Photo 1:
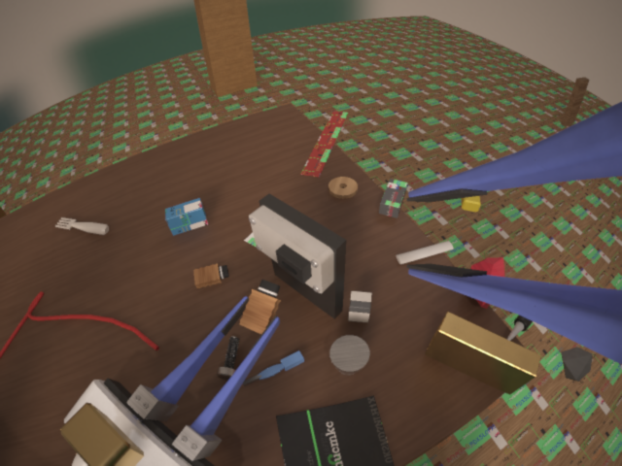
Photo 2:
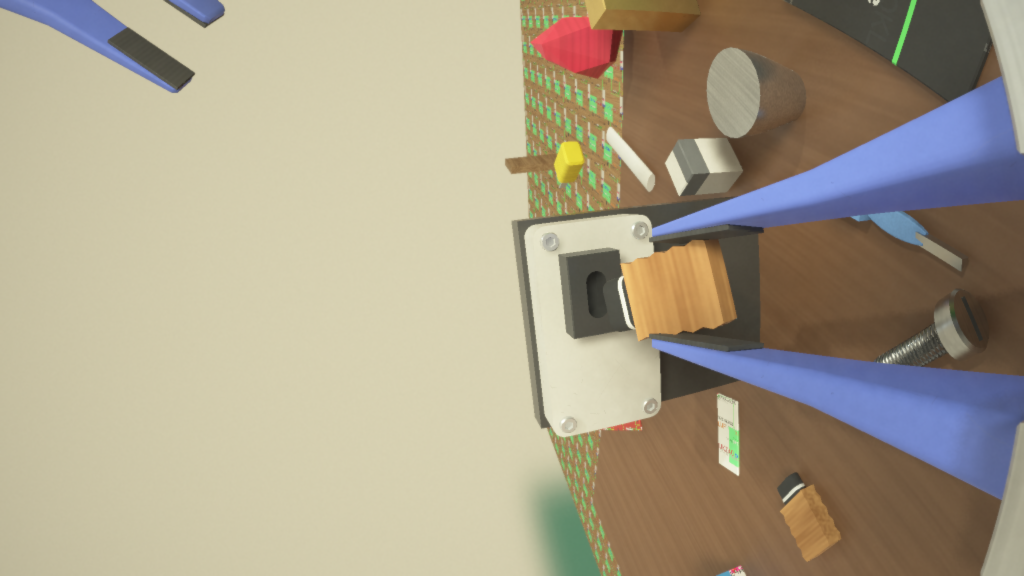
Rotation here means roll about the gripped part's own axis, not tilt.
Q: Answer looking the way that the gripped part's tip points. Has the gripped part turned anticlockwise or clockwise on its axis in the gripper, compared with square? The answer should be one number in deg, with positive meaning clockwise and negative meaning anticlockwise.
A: -7

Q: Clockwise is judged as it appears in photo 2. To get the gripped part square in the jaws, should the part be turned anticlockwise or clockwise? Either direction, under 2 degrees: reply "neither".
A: Clockwise
